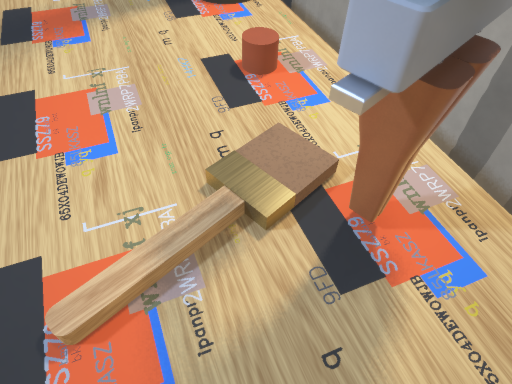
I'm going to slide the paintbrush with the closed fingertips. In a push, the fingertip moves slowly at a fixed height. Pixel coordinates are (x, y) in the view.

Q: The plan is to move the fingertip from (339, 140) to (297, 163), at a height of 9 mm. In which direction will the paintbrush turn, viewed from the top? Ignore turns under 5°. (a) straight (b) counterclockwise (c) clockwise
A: a
